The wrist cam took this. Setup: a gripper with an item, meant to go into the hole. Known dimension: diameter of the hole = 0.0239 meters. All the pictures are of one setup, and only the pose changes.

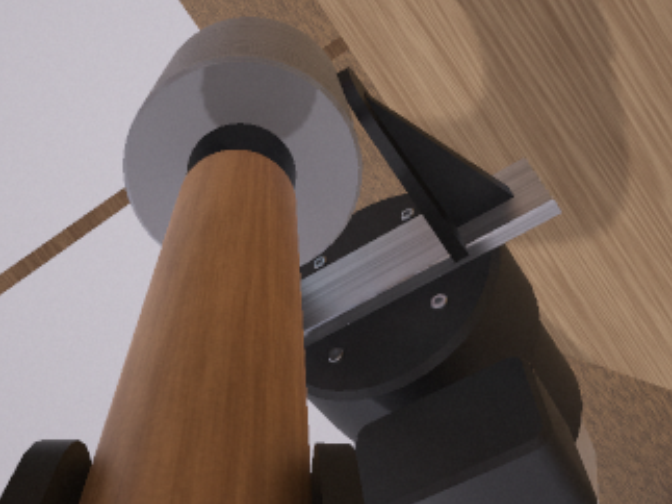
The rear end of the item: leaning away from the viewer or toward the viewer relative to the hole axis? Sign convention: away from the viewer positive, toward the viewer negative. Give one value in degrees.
0
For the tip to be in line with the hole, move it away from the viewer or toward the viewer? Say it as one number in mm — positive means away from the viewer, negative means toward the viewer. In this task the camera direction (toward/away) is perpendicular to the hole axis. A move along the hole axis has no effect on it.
0
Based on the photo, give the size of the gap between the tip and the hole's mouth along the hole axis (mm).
14 mm

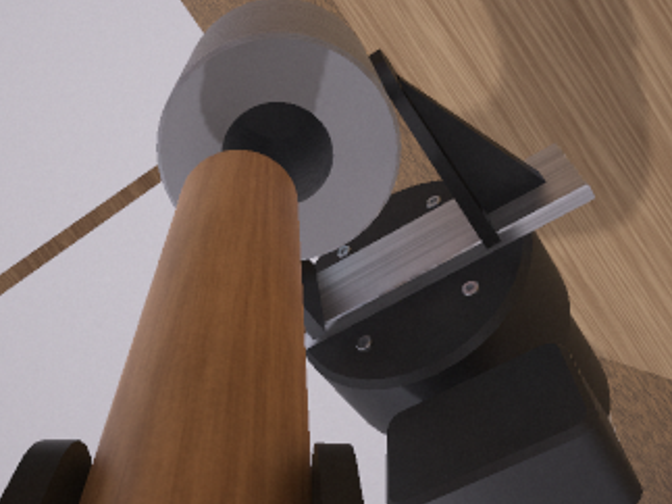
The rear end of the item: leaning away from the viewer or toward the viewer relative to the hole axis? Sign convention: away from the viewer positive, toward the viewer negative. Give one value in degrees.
0
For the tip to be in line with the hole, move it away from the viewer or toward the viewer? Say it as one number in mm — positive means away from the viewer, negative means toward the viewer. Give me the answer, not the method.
-6
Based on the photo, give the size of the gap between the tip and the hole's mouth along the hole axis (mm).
12 mm

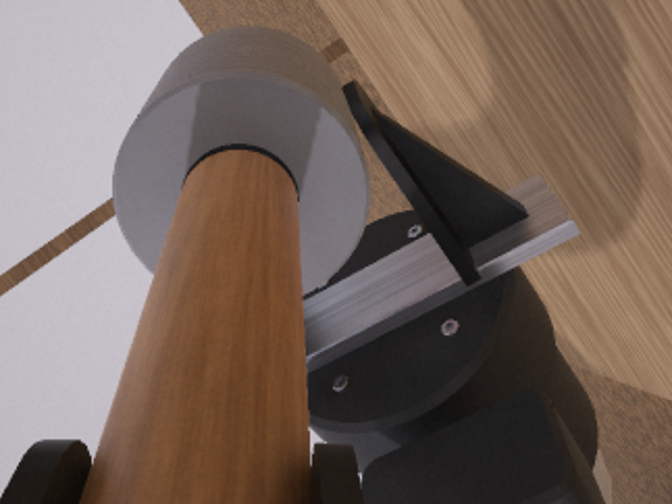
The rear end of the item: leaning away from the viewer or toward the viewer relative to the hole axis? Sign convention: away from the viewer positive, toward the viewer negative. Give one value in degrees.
0
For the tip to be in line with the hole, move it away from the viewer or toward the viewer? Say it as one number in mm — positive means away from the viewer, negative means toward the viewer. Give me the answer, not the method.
0
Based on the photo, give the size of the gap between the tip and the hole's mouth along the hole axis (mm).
1 mm

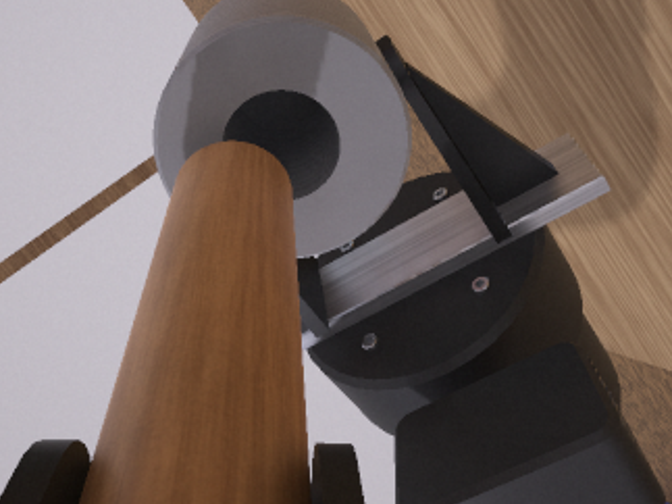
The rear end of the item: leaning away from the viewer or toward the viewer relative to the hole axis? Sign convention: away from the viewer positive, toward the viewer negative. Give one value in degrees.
+1
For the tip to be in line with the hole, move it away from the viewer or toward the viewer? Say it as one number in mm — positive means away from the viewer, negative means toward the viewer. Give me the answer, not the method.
-9
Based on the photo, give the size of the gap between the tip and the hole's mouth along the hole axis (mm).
5 mm

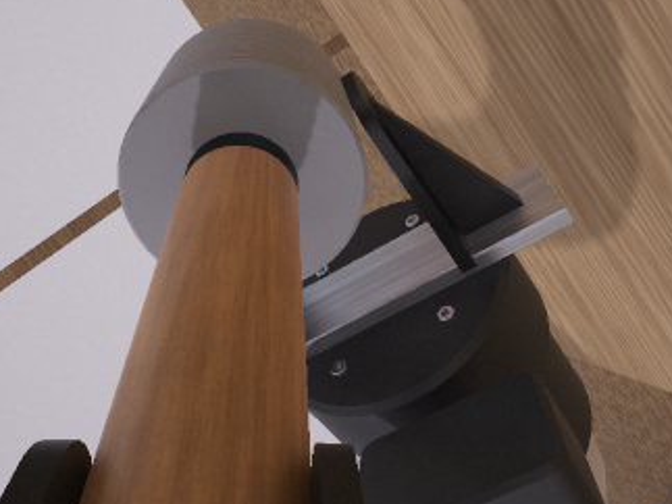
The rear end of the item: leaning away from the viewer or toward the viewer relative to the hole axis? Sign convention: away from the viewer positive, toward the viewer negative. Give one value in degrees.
0
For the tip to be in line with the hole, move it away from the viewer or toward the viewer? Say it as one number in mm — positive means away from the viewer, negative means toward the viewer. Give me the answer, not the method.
0
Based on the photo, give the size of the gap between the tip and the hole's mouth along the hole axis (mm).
6 mm

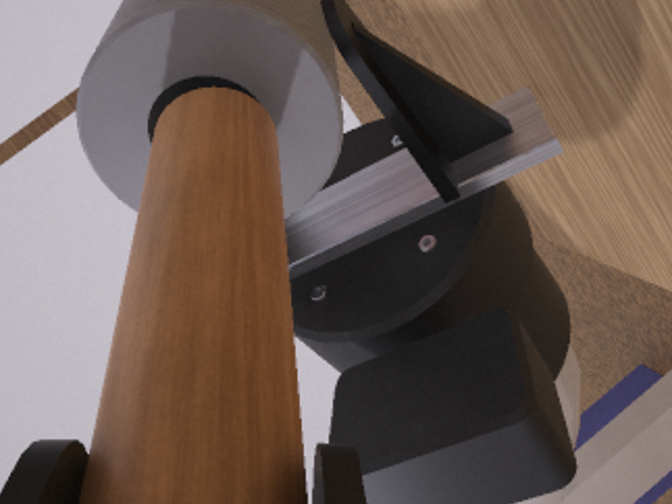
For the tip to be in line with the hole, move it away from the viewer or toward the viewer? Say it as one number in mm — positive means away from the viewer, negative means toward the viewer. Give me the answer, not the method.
+1
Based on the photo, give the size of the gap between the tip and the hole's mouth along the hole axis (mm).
3 mm
